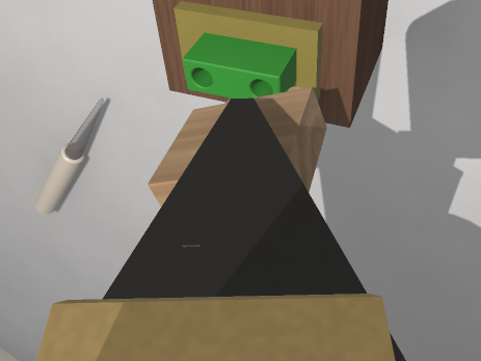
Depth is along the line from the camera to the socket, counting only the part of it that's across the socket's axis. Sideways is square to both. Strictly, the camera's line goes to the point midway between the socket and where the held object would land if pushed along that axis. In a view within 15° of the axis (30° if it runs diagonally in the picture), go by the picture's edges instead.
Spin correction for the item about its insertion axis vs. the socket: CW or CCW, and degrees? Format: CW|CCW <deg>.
CW 20

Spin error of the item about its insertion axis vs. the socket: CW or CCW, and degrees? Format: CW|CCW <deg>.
CCW 20

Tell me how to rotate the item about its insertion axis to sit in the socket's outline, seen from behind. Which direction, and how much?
Clockwise, 20 degrees

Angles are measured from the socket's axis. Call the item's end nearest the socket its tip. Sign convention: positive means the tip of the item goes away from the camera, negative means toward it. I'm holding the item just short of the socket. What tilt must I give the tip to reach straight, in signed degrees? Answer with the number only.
-7

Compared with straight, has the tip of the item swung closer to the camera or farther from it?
farther

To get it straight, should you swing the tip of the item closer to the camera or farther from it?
closer

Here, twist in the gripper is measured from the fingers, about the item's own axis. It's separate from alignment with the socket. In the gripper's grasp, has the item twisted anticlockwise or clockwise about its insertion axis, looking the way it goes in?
Anticlockwise

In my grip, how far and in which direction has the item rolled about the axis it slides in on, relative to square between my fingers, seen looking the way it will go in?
22° counterclockwise

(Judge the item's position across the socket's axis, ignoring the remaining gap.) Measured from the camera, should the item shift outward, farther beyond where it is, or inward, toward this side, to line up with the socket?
Outward

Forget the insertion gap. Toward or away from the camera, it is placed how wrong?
Too much toward the camera

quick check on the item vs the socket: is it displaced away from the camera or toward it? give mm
toward the camera, 5.9 mm

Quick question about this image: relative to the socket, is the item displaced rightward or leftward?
It's displaced rightward.

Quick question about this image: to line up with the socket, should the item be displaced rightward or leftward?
It should be displaced leftward.

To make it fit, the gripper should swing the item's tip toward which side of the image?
Right

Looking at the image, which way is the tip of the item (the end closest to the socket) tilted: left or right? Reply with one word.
left

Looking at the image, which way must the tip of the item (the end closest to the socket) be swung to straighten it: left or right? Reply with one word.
right
